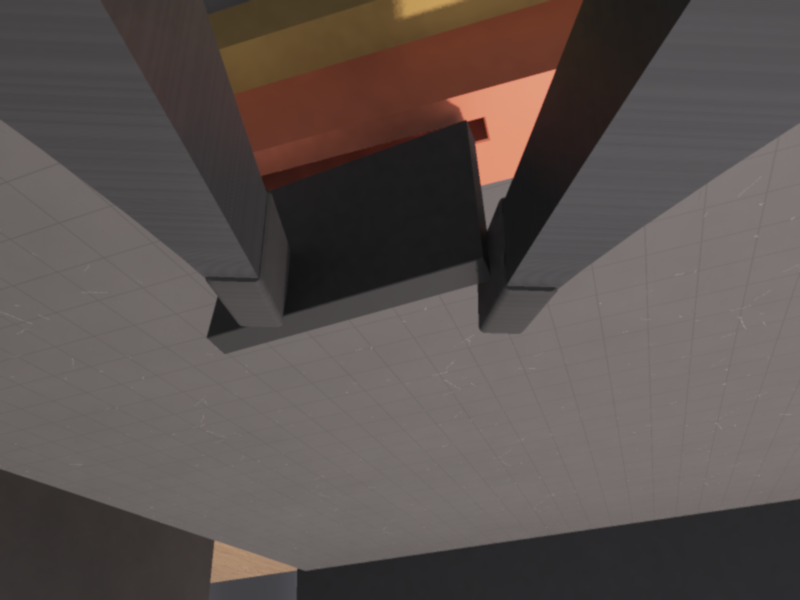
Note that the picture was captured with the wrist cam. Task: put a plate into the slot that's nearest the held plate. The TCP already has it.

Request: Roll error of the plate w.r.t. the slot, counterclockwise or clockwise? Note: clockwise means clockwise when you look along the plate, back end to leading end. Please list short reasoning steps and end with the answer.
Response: Across its leading end, its midline runs from [250, 208] to [470, 130]
Matched to the slot, that would run from [243, 198] to [474, 142]
So it's rolled about 7° counterclockwise
Final answer: counterclockwise

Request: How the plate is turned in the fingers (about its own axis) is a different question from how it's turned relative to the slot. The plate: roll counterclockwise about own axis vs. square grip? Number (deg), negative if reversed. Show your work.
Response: Across its leading end, its midline runs from [250, 208] to [470, 130]
Square in the fingers, that would run from [230, 166] to [476, 176]
So it's rolled about 26° counterclockwise
Final answer: 26

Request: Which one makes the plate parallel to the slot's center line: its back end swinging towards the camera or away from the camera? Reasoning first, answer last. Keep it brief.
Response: Leading end at [354, 171]
30 mm back along its center line: [346, 258]
If it were straight, that would be at [357, 269]
The difference has a component of 10.8 px towards the camera
At about 2.81 px/mm, that's 10.8 / 2.81 = 3.8 mm
Its back end leans asin(3.8 / 30) = 7° that way, so its leading end points away from the camera
Final answer: away

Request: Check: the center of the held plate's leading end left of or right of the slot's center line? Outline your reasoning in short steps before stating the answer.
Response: Leading end at [354, 171], slot at [366, 160]
Gap along the axis ≈ 3.4 mm
Pushed straight in, it lands at [353, 161]
Its miss has a component of 12.1 px left
Scale that way ≈ 4.03 px/mm
Offset = 12.1 / 4.03 = 3.0 mm
Final answer: left

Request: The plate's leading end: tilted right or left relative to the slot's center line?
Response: right

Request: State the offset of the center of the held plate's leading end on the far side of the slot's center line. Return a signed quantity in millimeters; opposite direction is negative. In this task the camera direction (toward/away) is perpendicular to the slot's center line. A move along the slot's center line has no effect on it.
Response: 0.3

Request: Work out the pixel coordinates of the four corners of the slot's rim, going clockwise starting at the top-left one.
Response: [248, 180], [483, 118], [488, 139], [260, 198]

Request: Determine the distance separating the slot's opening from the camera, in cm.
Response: 15.6 cm

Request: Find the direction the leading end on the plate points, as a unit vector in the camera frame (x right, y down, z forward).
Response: [0.00, -0.75, 0.66]

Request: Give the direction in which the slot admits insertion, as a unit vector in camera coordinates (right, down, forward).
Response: [-0.07, -0.83, 0.56]
